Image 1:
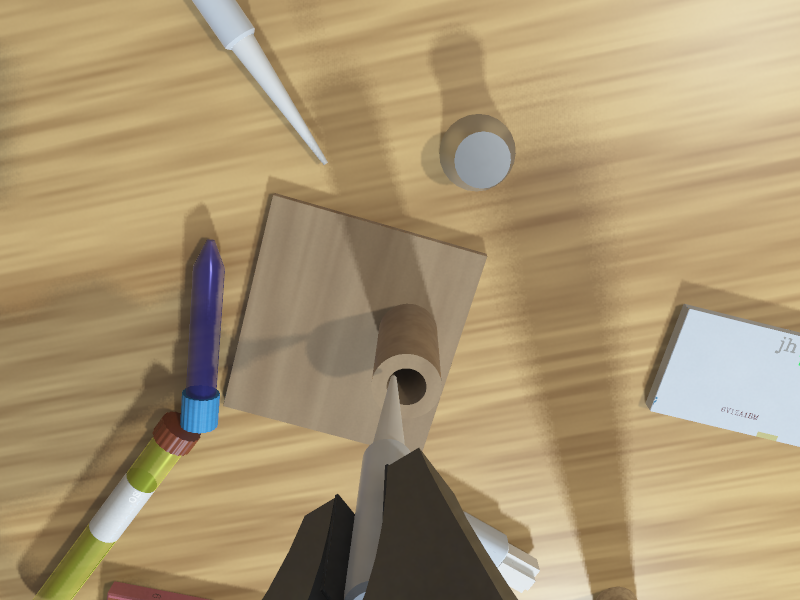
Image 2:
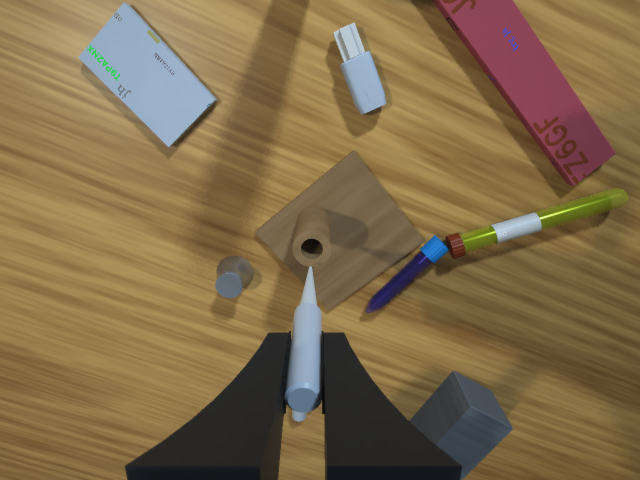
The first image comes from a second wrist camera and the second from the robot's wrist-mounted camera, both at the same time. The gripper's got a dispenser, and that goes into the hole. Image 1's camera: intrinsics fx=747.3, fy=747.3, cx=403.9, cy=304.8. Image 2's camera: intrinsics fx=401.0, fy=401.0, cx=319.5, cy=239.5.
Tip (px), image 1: (393, 378)
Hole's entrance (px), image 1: (406, 386)
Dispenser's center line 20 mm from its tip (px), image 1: (391, 411)
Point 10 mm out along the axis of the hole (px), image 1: (406, 402)
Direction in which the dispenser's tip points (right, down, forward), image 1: [0.01, -0.30, 0.95]
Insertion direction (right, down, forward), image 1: [0.01, -0.30, 0.95]
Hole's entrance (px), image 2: (311, 249)
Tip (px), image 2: (310, 267)
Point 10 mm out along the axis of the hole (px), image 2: (311, 256)
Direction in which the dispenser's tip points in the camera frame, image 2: [0.00, -0.35, 0.94]
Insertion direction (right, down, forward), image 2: [0.00, -0.35, 0.94]
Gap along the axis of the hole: 8 mm
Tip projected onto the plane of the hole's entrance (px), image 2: (310, 261)
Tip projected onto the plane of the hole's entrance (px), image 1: (394, 367)
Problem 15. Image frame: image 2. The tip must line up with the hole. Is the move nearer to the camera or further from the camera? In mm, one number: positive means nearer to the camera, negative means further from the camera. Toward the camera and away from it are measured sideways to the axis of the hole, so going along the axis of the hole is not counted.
7
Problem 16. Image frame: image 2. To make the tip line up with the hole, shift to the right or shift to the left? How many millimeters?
0 mm
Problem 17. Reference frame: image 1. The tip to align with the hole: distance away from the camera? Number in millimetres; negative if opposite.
6
